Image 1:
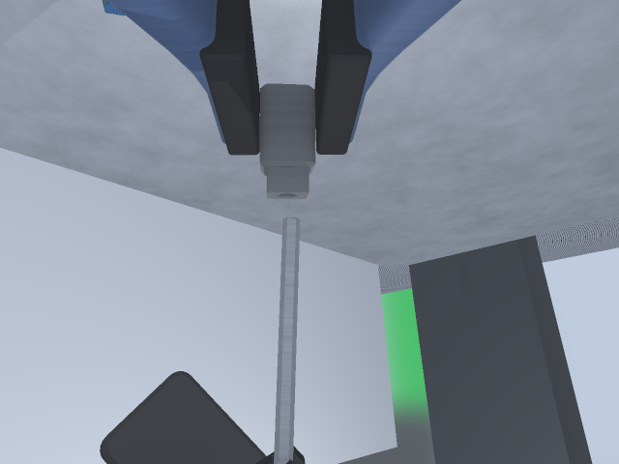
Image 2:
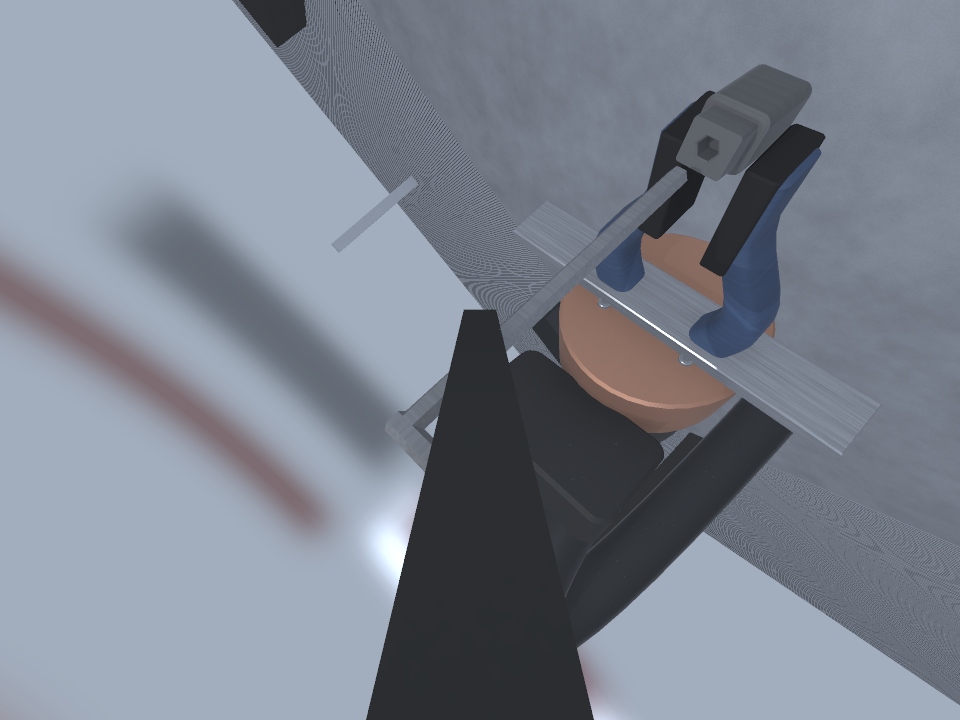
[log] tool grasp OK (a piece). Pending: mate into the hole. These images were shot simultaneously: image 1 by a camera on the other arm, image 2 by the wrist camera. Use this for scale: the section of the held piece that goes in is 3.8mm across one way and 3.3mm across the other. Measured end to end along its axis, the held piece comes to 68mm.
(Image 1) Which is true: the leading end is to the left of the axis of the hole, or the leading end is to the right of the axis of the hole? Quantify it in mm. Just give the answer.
1 mm right
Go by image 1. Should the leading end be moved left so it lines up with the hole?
yes
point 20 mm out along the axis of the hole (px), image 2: (642, 197)
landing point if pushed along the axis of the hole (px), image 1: (291, 193)
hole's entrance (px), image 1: (287, 195)
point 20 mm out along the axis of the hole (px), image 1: (287, 284)
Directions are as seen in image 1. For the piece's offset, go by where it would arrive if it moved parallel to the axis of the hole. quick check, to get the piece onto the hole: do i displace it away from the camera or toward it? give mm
away from the camera, 3 mm
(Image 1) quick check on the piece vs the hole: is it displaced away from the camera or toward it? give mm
toward the camera, 3 mm
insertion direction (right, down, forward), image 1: [-0.01, -1.00, 0.09]
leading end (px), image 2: (678, 175)
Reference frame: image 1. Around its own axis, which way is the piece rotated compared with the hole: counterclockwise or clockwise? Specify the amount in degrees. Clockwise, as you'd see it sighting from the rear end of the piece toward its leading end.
1° counterclockwise
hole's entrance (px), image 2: (706, 149)
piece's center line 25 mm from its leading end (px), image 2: (595, 252)
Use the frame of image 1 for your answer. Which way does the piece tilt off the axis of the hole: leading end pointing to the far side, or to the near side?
far side
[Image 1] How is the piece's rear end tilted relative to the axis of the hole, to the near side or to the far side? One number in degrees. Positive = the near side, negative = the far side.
5
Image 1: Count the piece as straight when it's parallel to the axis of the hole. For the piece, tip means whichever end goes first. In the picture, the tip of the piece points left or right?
right
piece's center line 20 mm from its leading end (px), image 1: (288, 312)
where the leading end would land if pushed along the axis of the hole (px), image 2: (695, 163)
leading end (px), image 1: (291, 218)
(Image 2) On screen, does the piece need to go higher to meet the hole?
Yes
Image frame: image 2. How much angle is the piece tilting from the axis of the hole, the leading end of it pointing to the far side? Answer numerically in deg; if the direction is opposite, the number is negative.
-3
